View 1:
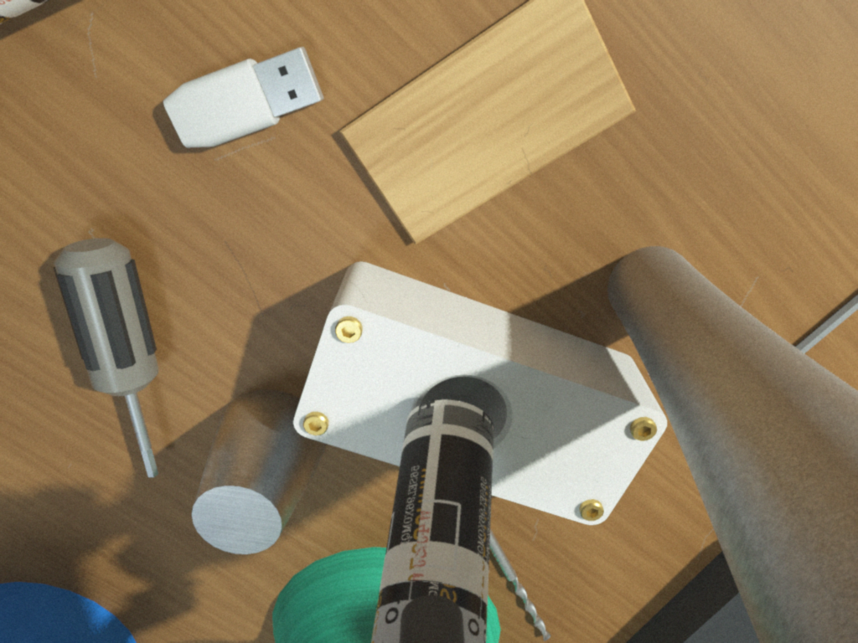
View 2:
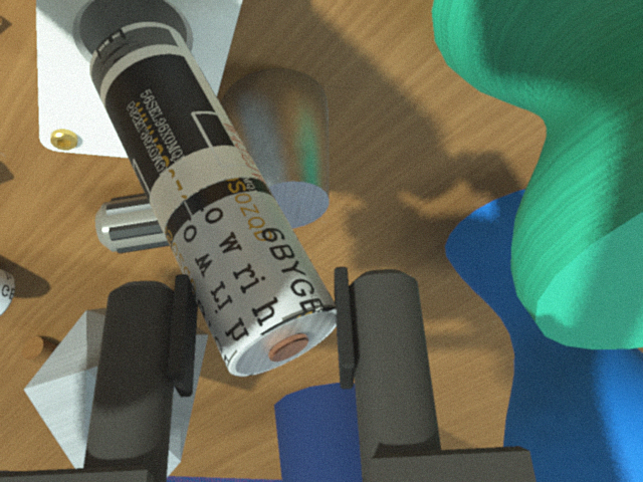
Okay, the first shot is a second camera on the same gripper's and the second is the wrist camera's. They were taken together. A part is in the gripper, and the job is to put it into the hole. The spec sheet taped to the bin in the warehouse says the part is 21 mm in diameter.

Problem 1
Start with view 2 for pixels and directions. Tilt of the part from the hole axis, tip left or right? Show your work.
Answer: Tip at (138, 61)
50 mm back along its center line: (237, 250)
If it were straight, that would be at (139, 266)
The difference has a component of 98.7 px right
At about 5.78 px/mm, that's 98.7 / 5.78 = 17.1 mm
Its back end leans asin(17.1 / 50) = 20° that way, so its tip points left
So: left
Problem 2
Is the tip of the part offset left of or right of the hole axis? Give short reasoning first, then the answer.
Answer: Tip at (138, 61), hole at (134, 38)
Gap along the axis ≈ 3.5 mm
Pushed straight in, it lands at (138, 50)
Its miss has a component of 4.4 px right
Scale that way ≈ 4.93 px/mm
Offset = 4.4 / 4.93 = 0.9 mm
So: right
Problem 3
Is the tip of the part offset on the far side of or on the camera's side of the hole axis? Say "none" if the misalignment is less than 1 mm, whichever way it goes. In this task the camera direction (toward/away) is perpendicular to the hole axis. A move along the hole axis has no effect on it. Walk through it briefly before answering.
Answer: View 2: tip at (138, 61), hole at (134, 38)
View 1: tip at (450, 425), hole at (463, 417)
Let g be the gap along the axis, d the offset away from view 2's camera, and s the offset to the right in view 2
s ≈ 0.9 mm
In view 2 it looks 4.6 mm out along the axis: 0.66 g + 0.75 d = 4.6
In view 1 it looks -3.2 mm across the axis (right is positive): -0.95 d - 0.32 s = -3.2
Solving: g = 3.5 mm, d = 3.1 mm
So: far side
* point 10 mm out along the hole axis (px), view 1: (464, 442)
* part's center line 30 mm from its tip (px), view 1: (438, 545)
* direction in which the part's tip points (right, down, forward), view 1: [0.11, -0.70, 0.70]
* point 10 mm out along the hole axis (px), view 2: (134, 72)
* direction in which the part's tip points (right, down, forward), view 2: [-0.47, -0.79, 0.40]
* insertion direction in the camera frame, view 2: [-0.14, -0.84, 0.52]
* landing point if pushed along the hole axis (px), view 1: (450, 417)
